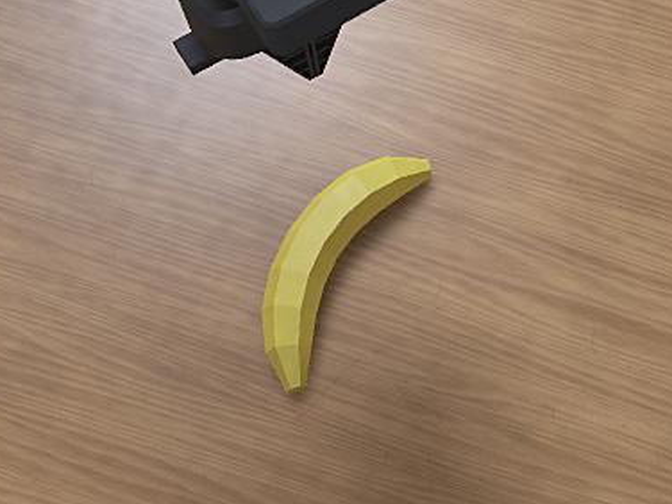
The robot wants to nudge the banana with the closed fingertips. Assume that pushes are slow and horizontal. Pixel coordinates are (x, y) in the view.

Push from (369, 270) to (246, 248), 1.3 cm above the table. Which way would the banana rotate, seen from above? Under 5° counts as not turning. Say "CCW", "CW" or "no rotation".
CW
